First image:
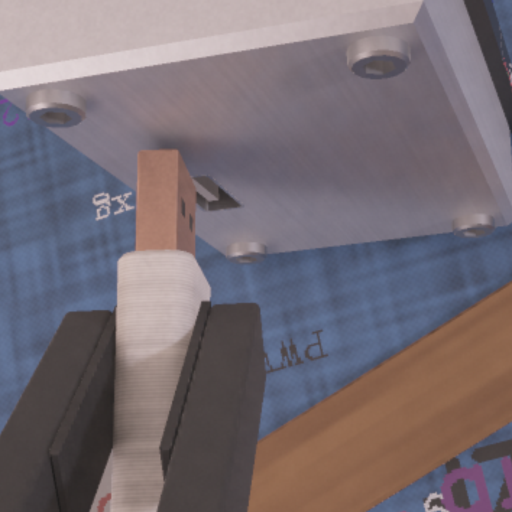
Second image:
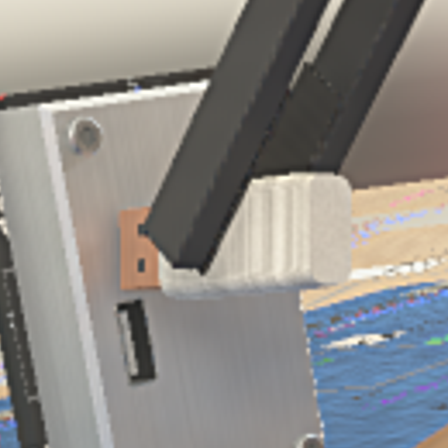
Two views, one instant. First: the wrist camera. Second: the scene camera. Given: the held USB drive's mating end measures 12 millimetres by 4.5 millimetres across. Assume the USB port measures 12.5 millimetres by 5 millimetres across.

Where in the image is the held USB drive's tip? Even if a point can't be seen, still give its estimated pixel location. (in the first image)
[168, 169]

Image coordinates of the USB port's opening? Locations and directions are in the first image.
[206, 194]

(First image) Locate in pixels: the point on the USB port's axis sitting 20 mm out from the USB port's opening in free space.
[208, 350]

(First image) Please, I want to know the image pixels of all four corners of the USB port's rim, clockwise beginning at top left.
[167, 180], [206, 175], [242, 206], [206, 211]

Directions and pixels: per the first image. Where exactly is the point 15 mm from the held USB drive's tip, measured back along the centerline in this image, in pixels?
[165, 296]

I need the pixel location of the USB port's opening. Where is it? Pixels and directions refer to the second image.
[136, 342]

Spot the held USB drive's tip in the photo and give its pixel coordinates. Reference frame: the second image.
[131, 251]

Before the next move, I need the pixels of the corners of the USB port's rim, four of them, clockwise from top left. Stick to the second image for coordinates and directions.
[115, 304], [142, 298], [156, 379], [130, 386]

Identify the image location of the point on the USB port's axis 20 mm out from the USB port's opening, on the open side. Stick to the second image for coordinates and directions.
[219, 340]

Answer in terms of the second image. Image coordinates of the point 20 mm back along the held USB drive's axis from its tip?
[213, 242]

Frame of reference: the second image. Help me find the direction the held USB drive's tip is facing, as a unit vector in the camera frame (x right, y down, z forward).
[-0.72, -0.03, 0.69]

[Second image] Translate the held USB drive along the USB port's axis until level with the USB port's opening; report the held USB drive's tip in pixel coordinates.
[124, 251]

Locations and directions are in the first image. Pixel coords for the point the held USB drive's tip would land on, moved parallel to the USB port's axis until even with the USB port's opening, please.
[168, 155]

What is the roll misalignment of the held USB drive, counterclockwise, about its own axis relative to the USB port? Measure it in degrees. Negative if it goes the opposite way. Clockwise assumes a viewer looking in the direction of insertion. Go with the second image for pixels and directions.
-13

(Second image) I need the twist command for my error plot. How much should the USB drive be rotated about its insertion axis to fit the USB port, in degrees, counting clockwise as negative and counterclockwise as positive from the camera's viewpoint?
13°

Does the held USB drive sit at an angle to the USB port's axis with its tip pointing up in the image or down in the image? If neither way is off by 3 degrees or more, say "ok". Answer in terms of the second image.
ok

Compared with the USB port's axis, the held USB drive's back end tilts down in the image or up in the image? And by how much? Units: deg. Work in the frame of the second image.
1 degree up

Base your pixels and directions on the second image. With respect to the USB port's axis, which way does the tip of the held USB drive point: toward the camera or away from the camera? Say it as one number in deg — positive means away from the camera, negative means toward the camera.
1

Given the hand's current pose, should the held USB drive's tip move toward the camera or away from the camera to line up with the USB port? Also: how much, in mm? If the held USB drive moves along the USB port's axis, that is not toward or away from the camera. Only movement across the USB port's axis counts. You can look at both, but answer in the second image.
1.1 mm away

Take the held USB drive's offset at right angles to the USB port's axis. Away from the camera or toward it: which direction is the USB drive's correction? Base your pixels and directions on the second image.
Away from the camera.

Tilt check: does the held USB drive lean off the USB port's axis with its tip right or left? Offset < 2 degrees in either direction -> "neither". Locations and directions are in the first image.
neither
